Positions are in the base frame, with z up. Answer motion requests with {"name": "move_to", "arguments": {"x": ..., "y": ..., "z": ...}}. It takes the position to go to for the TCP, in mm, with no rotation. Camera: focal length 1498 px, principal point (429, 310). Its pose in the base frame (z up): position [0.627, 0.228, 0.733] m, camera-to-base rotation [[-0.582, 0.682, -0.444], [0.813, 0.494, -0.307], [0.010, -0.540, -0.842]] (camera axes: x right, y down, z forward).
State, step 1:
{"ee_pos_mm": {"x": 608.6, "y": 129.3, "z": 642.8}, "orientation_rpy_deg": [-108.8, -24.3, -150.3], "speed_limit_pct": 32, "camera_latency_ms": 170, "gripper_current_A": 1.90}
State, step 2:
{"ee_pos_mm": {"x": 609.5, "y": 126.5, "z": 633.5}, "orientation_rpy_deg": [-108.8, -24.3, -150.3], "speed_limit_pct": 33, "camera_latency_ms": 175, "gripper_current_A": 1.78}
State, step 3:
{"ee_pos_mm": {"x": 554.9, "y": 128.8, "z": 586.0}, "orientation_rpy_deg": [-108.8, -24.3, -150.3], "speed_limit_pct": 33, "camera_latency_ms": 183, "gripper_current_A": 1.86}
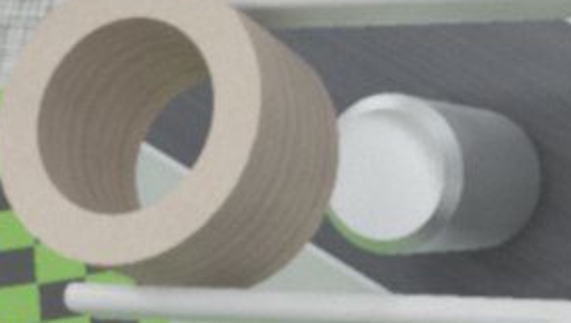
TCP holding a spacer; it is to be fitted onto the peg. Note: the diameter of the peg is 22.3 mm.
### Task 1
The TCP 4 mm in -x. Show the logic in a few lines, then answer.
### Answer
Now at {"x": 554.9, "y": 128.8, "z": 586.0}
Move by {"x": -4.0, "y": 0.0, "z": 0.0}
x: 554.9 - 4.0 = 550.9
y: 128.8 + 0.0 = 128.8
z: 586.0 + 0.0 = 586.0
=> {"name": "move_to", "arguments": {"x": 550.9, "y": 128.8, "z": 586.0}}
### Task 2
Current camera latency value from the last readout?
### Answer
183 ms
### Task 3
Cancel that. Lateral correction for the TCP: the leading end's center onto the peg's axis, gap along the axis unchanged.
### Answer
{"name": "move_to", "arguments": {"x": 551.8, "y": 137.7, "z": 588.8}}
